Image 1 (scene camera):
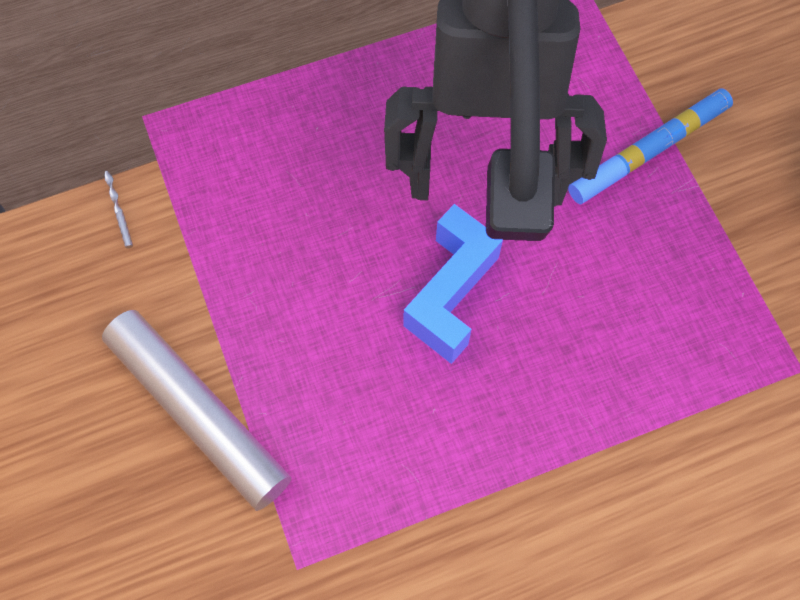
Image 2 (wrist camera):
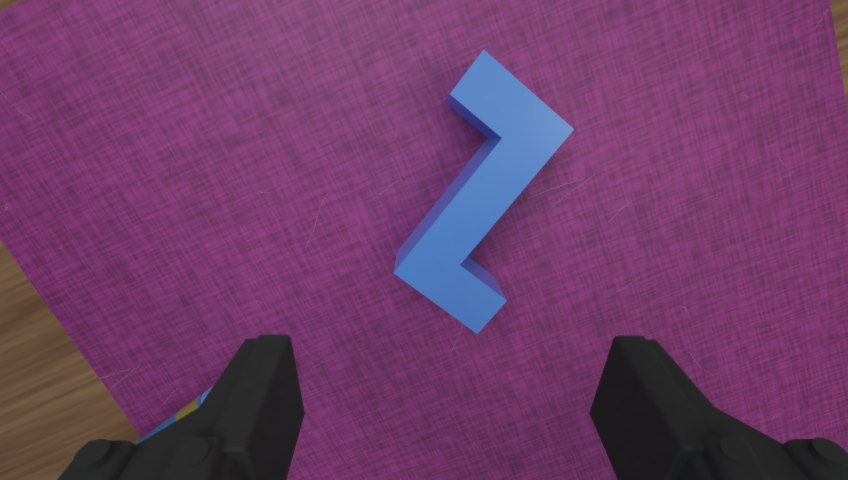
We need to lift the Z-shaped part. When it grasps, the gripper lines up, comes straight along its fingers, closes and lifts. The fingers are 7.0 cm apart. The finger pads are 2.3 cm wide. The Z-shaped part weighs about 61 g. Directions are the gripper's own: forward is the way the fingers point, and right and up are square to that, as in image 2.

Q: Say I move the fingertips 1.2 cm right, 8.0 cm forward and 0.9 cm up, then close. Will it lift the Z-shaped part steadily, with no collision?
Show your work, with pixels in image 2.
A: Open fingertips: (378, 201) and (557, 202)
Their height above the table: 1.8 cm
Way in: clear.
The fingers overlap it by 1.5 cm from their tips.
Width at the pads: 4.1 cm
Once gripped, the pads press on it head-on.
Weight: about 61 g
Center of mass: (474, 198)
The pads can hold that.
Answer: Yes

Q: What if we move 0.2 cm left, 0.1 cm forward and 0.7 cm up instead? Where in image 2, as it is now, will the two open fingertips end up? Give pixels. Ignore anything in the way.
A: (287, 351) and (595, 351)

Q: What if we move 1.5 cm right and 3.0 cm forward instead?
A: (376, 296) and (610, 298)
